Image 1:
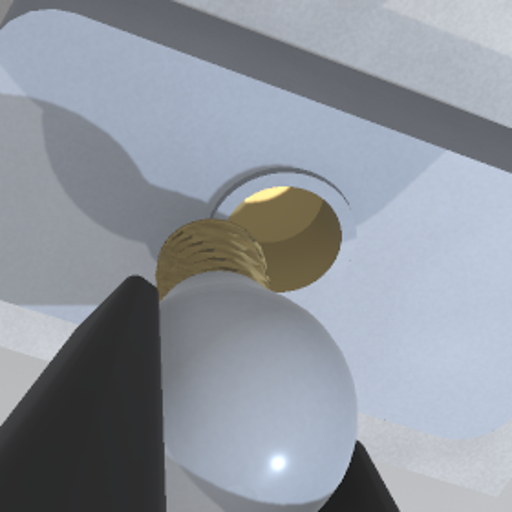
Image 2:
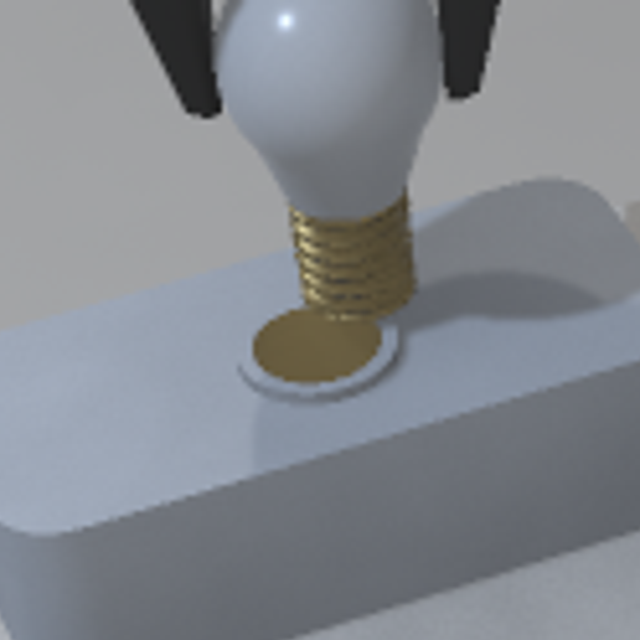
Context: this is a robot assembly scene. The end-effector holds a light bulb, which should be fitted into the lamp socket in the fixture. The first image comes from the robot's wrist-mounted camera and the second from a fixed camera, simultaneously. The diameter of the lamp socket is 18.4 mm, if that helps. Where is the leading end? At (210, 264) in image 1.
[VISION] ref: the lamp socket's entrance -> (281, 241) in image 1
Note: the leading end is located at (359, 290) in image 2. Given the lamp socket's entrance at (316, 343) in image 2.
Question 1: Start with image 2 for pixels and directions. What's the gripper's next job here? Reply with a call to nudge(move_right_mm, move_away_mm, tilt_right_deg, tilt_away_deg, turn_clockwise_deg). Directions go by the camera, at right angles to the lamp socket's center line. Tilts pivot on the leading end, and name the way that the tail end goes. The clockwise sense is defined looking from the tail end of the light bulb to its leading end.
nudge(-7.0, -9.1, 0, 0, 0)

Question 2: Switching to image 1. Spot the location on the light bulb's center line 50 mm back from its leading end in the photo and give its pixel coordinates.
(236, 491)

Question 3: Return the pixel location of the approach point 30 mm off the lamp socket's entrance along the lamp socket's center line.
(310, 351)

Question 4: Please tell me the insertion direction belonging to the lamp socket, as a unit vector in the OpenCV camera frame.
[0.00, -0.46, 0.89]

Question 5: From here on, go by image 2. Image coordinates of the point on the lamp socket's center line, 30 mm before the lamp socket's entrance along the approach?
(289, 153)

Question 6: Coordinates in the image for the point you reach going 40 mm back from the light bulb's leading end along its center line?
(326, 31)

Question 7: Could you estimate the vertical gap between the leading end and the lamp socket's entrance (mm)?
1.6 mm

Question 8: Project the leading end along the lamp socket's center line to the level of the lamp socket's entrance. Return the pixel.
(361, 299)

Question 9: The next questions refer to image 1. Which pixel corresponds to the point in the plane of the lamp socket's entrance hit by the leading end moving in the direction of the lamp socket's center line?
(209, 259)

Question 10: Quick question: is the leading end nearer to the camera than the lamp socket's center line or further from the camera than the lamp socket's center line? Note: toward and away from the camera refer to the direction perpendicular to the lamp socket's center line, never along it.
Further

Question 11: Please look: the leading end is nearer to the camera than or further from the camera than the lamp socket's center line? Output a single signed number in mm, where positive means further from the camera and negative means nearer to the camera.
0.9
